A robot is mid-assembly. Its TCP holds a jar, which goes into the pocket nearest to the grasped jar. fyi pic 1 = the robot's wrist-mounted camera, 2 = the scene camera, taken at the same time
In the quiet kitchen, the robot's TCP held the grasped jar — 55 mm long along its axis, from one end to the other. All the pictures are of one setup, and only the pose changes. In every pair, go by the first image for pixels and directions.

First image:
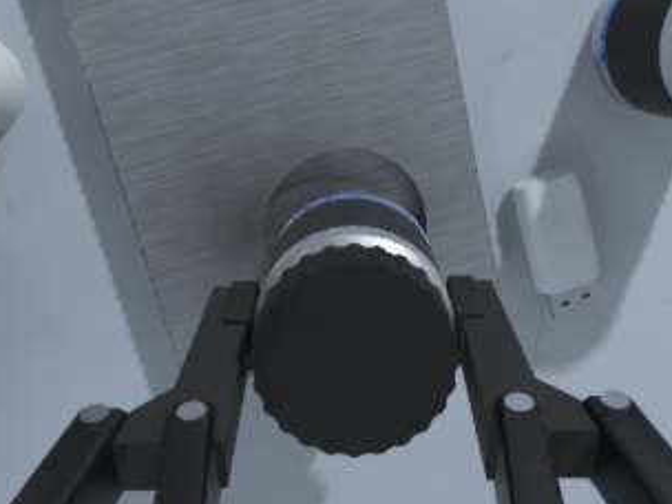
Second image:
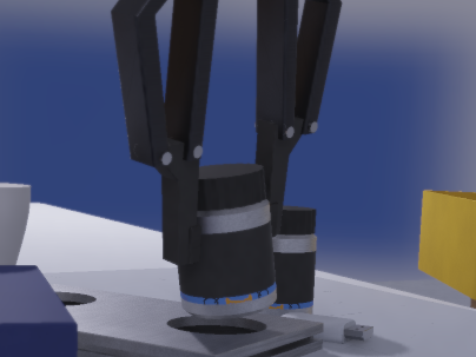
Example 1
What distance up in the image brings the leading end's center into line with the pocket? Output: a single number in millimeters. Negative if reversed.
7.0
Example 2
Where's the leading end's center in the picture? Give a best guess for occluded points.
[352, 268]
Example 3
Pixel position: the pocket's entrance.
[346, 230]
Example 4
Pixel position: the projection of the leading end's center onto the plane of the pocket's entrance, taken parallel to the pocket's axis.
[345, 257]
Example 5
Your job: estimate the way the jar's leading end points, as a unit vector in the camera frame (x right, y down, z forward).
[-0.02, -0.25, 0.97]

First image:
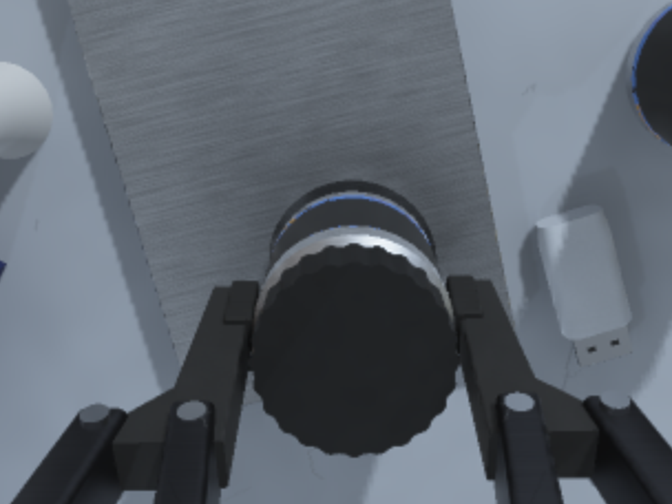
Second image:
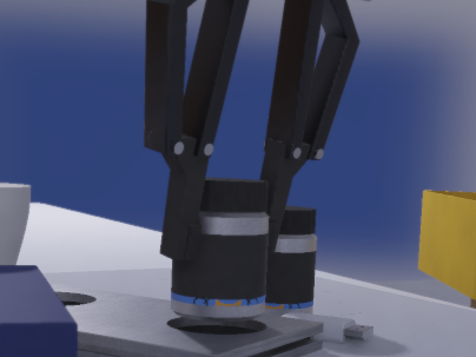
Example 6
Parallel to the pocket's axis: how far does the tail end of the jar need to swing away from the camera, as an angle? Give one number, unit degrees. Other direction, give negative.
0
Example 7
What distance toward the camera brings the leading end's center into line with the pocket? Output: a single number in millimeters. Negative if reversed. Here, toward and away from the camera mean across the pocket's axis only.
0.0
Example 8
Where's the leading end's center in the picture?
[352, 268]
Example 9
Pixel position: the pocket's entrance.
[352, 262]
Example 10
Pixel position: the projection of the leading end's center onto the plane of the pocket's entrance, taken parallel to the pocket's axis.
[352, 262]
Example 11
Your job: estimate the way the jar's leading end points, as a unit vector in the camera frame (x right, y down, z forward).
[-0.02, -0.25, 0.97]

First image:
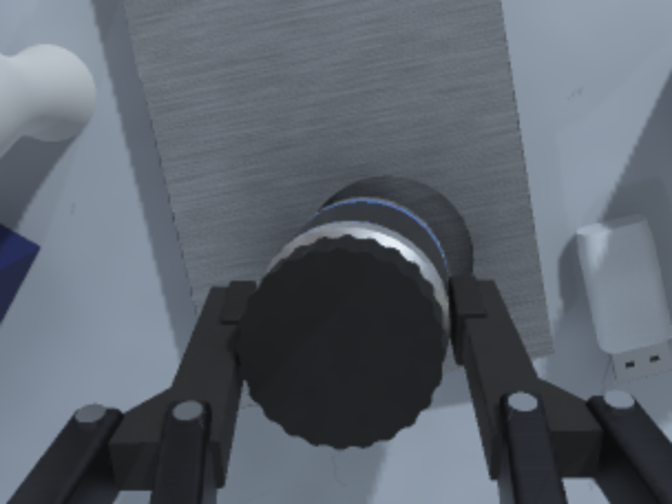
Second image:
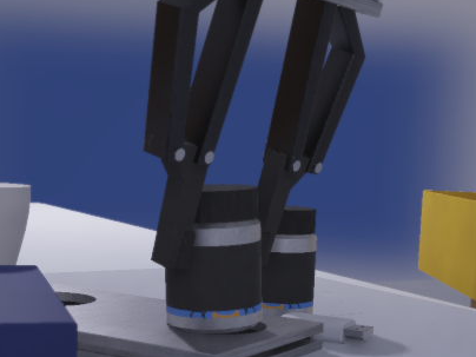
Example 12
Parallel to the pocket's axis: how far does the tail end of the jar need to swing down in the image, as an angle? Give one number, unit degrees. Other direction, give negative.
1
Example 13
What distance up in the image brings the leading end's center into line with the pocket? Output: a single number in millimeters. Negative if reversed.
3.2
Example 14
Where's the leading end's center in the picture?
[366, 275]
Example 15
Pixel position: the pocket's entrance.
[387, 261]
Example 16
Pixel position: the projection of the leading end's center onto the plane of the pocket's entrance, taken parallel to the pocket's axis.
[367, 273]
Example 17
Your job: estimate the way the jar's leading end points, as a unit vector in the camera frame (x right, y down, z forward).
[0.09, -0.18, 0.98]

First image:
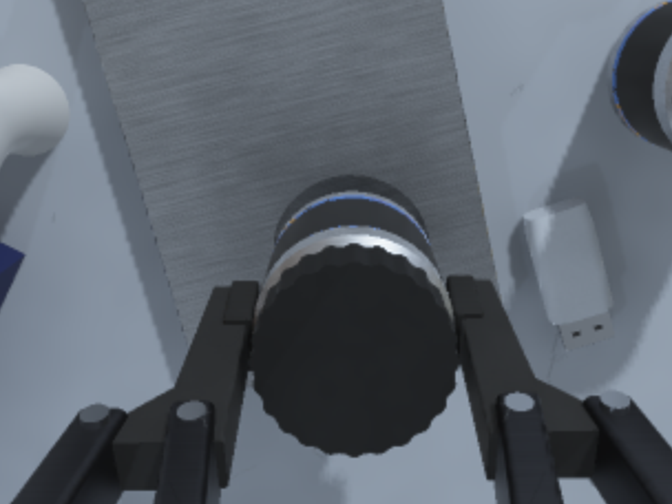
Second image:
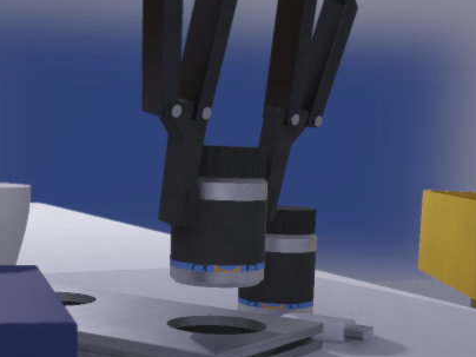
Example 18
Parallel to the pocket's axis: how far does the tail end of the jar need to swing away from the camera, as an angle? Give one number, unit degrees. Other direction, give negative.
0
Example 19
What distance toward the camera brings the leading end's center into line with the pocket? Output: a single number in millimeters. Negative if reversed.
-1.3
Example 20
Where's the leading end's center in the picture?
[352, 268]
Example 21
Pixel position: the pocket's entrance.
[351, 252]
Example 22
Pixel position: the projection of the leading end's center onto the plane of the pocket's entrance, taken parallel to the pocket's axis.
[351, 248]
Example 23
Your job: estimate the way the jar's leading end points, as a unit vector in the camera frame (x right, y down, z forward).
[-0.02, -0.25, 0.97]

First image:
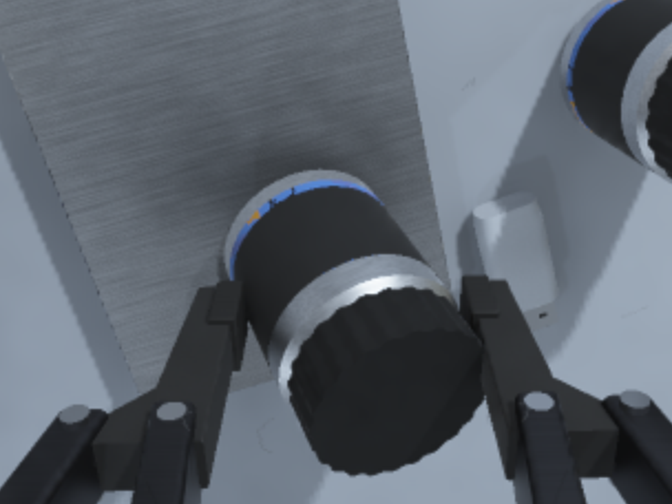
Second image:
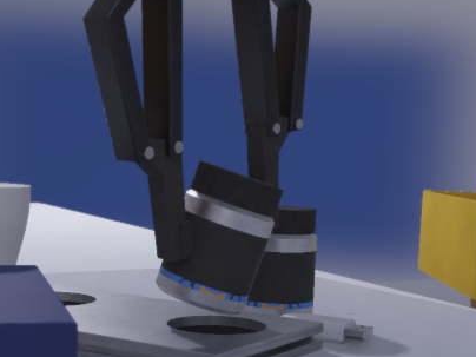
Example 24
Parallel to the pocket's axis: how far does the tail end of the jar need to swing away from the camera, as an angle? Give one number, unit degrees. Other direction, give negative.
-14
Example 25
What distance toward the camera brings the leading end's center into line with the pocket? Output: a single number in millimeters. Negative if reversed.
-11.0
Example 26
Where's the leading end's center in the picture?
[303, 237]
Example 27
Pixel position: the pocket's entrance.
[302, 264]
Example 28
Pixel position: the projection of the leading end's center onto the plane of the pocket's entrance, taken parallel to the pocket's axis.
[298, 222]
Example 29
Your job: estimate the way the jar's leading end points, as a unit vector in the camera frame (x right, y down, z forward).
[-0.39, -0.55, 0.74]

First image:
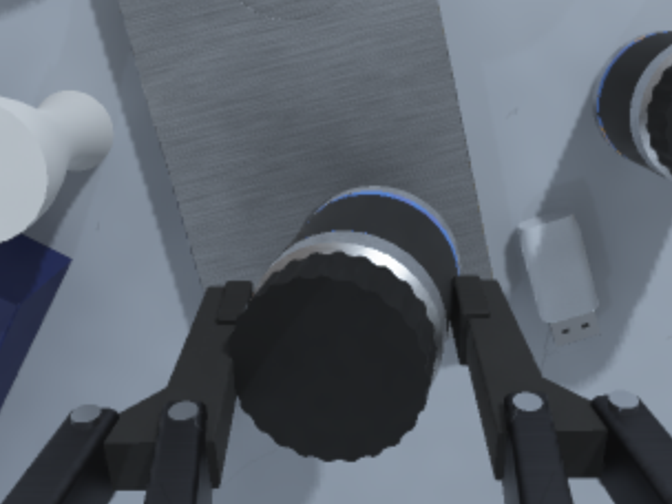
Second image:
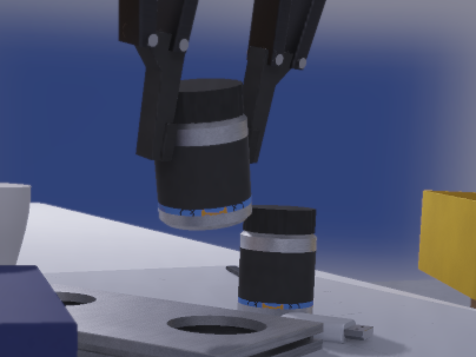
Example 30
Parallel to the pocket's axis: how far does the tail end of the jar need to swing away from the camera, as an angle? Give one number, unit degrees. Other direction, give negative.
-3
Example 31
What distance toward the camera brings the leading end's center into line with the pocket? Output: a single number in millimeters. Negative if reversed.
-11.5
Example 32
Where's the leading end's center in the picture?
[380, 261]
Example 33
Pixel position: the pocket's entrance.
[364, 258]
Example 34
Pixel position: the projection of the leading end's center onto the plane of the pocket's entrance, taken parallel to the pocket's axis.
[374, 218]
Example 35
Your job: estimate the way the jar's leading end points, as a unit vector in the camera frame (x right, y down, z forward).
[0.20, -0.31, 0.93]
